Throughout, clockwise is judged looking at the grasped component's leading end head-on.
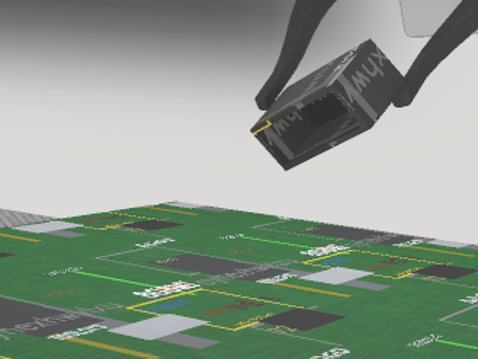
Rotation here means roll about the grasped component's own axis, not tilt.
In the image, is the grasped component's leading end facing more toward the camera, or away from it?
toward

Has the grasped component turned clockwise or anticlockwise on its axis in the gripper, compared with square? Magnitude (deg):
anticlockwise, 26°
